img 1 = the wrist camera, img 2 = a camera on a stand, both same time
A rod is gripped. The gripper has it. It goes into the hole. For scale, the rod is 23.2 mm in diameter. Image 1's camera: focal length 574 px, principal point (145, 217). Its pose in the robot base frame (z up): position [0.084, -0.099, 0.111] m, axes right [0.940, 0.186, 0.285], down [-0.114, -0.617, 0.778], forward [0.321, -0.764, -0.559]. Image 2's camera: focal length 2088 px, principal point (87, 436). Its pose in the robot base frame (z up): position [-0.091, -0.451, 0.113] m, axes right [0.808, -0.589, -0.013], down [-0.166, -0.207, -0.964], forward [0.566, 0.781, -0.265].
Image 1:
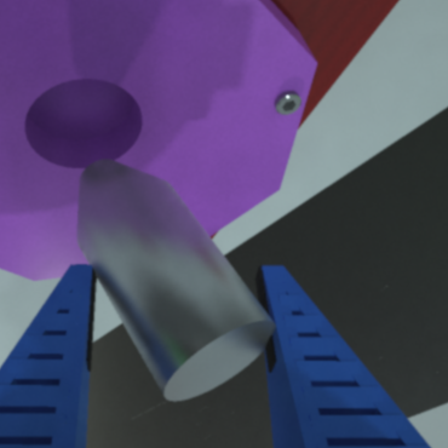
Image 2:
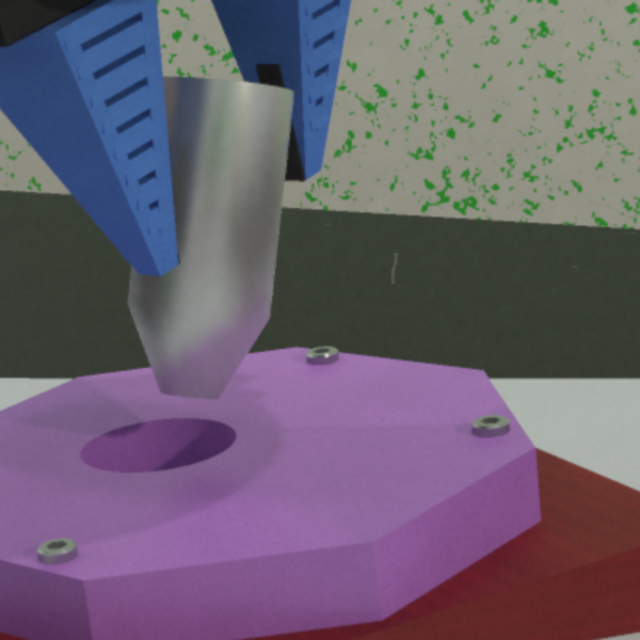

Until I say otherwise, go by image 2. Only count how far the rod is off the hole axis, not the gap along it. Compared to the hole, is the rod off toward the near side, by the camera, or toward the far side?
Toward the near side, 3 mm.
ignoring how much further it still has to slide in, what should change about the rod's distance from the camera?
make it farther
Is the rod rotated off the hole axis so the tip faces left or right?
Left
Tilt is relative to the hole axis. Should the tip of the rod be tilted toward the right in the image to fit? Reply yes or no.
yes
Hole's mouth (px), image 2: (158, 444)
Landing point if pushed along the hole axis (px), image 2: (196, 446)
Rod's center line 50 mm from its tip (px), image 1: (220, 360)
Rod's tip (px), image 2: (189, 395)
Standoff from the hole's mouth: 9 mm
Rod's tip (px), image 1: (98, 175)
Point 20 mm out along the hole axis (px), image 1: (94, 193)
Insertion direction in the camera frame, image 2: [0.14, 0.94, 0.31]
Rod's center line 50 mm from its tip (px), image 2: (221, 87)
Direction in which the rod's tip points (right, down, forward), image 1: [-0.47, -0.69, 0.54]
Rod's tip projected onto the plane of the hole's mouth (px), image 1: (94, 148)
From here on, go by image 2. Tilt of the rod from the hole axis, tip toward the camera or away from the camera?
Toward
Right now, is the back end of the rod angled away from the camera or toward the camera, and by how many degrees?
Away from the camera, 13 degrees
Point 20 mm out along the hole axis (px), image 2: (142, 329)
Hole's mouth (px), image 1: (84, 127)
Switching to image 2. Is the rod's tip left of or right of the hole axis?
Right
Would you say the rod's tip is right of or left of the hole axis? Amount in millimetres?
Right, 6 mm
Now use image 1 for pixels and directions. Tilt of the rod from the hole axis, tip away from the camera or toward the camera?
Toward
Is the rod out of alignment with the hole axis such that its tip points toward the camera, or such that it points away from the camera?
Toward
